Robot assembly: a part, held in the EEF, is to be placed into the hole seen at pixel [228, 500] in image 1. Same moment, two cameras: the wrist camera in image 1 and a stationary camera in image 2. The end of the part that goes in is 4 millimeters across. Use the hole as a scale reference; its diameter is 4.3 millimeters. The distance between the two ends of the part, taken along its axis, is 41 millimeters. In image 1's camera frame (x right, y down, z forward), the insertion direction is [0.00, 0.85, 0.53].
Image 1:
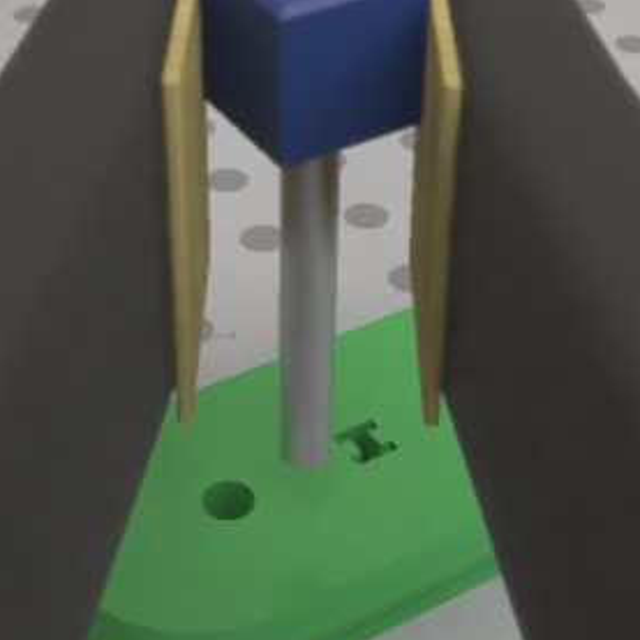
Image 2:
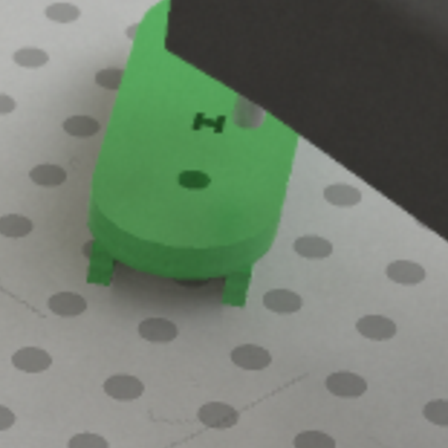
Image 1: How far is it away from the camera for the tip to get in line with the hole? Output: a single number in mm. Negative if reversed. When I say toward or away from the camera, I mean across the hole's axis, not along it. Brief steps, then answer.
Image 1: tip at [305, 450], hole at [228, 500]
Image 2: tip at [247, 119], hole at [193, 179]
Let g be the gap along the axis, d the offset away from image 1's camera, and s the offset to the right in image 1
s ≈ 6.0 mm
In image 1 it looks 3.4 mm out along the axis: 0.7 g + 0.71 d - 0.02 s = 3.4
In image 2 it looks 5.4 mm across the axis (right is positive): -0.84 d + 0.54 s = 5.4
Solving: g = 7.6 mm, d = -2.6 mm
=> 2.6

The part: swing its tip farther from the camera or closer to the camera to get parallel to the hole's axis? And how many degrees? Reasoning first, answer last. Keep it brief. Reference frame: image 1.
Tip at [305, 450]
30 mm back along its center line: [310, 107]
If it were straight, that would be at [309, 105]
The difference has a component of 1.9 px closer to the camera
At about 7.95 px/mm, that's 1.9 / 7.95 = 0.2 mm
Its tail end leans asin(0.2 / 30) = 0° that way
=> 0°

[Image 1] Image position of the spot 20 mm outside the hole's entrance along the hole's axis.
[223, 299]

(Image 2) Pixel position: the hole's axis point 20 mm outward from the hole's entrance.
[217, 49]

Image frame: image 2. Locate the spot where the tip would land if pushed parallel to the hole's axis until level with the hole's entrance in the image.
[238, 168]

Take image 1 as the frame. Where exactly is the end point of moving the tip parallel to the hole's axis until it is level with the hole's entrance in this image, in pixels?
[305, 523]
